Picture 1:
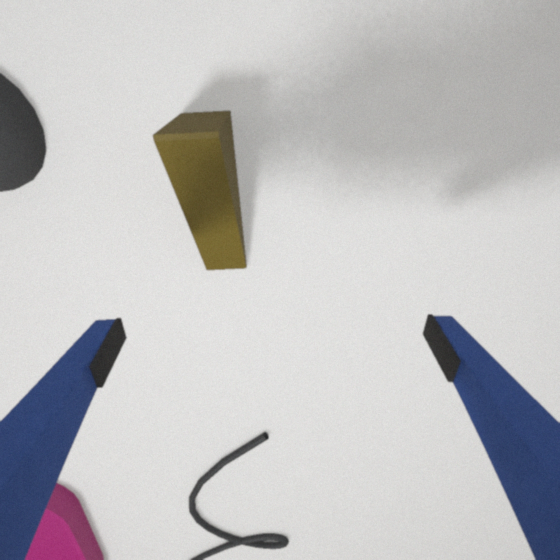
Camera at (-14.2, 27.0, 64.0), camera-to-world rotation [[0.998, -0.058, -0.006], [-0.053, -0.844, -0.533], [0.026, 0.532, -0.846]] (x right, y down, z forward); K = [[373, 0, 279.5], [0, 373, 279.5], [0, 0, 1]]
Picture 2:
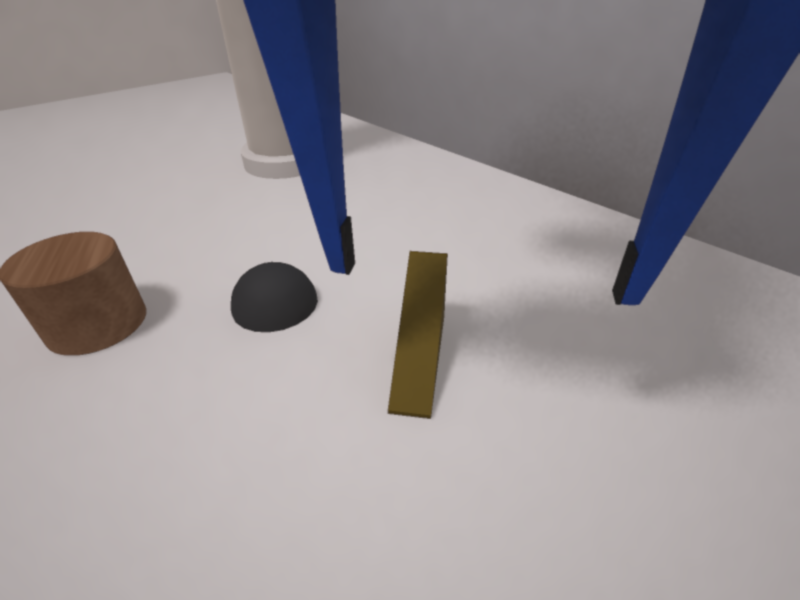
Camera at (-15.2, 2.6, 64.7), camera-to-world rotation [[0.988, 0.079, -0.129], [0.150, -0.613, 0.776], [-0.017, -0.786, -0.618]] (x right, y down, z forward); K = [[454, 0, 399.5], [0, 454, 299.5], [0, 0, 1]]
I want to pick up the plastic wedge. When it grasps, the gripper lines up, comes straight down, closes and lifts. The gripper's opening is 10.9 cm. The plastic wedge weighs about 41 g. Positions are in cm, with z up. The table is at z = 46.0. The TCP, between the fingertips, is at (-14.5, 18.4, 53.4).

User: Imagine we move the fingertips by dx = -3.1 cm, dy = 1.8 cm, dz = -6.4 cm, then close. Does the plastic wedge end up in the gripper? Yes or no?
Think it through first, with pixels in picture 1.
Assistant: Open fingertips: (93, 217) and (320, 216)
Their height above the table: 1.0 cm
Way in: clear.
The fingers overlap it by 1.5 cm from their tips.
Width at the pads: 2.1 cm
Once gripped, the pads press on it head-on.
Weight: about 41 g
Center of mass: (209, 185), 1.7 cm horizontally from the middle of where it's gripped
The pads can hold that.
Answer: Yes

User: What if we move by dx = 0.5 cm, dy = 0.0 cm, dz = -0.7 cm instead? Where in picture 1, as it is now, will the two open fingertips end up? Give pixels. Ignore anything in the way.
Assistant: (143, 314) and (429, 310)

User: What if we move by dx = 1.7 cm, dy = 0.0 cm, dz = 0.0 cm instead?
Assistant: (172, 324) and (471, 321)

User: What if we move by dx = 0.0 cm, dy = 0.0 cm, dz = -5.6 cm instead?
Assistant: (162, 253) and (384, 252)

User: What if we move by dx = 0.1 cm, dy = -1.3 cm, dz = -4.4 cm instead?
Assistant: (164, 289) and (390, 286)

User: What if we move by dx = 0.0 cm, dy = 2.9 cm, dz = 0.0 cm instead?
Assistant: (99, 256) and (438, 254)

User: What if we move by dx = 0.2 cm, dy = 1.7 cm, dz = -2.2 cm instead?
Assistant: (137, 257) and (416, 255)

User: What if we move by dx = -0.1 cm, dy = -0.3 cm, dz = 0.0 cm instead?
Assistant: (124, 334) and (420, 330)
